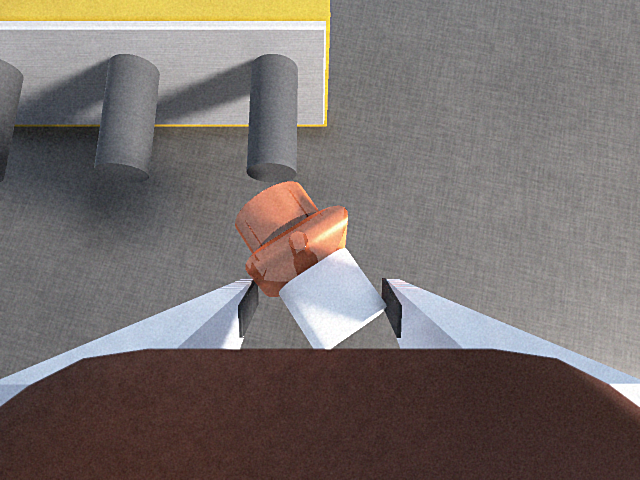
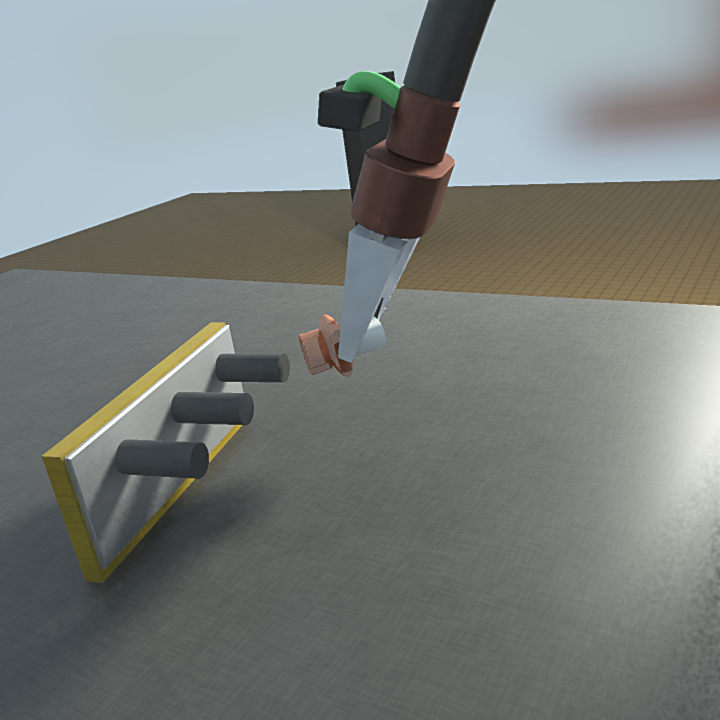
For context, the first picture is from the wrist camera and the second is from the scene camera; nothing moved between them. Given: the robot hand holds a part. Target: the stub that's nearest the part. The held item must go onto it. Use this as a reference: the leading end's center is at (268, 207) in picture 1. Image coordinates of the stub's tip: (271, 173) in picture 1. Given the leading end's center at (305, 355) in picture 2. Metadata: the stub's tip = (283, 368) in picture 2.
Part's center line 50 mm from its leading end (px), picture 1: (331, 300)
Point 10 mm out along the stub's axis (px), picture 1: (271, 193)
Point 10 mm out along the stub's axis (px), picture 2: (295, 368)
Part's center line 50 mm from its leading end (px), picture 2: (362, 336)
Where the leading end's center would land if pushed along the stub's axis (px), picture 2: (281, 355)
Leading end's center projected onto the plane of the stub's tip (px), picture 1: (270, 163)
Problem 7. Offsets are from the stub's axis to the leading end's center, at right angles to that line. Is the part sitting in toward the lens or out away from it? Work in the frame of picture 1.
in
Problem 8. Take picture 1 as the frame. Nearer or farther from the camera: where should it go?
farther
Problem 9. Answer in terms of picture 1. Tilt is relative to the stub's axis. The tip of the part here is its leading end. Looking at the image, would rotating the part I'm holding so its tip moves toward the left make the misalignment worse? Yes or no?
Yes
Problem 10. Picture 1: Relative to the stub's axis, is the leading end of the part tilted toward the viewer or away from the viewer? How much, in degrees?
Away, 11.2 degrees
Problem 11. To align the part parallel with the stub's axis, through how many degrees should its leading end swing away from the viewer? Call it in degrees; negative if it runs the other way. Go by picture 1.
-11.2
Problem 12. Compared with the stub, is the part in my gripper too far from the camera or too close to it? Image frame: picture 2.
It's too close to the camera.
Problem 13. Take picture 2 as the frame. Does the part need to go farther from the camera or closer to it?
Farther from the camera, by 4.1 mm.
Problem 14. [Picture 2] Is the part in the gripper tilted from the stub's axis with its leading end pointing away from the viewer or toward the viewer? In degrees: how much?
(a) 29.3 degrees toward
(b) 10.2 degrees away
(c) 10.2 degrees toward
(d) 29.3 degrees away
a
